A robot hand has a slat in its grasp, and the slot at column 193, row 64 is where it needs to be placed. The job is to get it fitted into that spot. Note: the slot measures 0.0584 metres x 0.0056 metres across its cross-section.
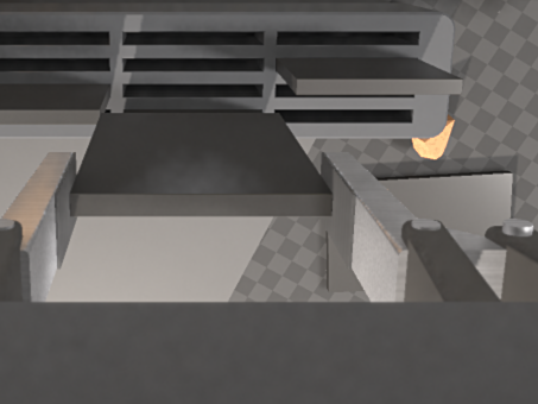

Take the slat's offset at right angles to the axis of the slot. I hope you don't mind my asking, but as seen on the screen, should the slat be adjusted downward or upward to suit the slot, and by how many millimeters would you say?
Upward, 8 mm
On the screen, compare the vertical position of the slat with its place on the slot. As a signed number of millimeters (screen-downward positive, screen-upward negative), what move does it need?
-8 mm
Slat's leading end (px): (189, 120)
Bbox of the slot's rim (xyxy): [122, 58, 263, 71]
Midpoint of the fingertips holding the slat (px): (198, 184)
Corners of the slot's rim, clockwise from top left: (122, 58), (263, 58), (263, 71), (122, 71)
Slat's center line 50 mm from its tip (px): (194, 158)
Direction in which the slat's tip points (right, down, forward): [0.00, -0.26, 0.97]
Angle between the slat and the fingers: 0°
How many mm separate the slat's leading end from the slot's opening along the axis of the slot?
Can't tell exactly when looking along the axis: about 68 to 103 mm. A look from the side would settle it.
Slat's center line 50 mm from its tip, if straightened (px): (194, 158)
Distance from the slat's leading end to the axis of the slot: 8 mm
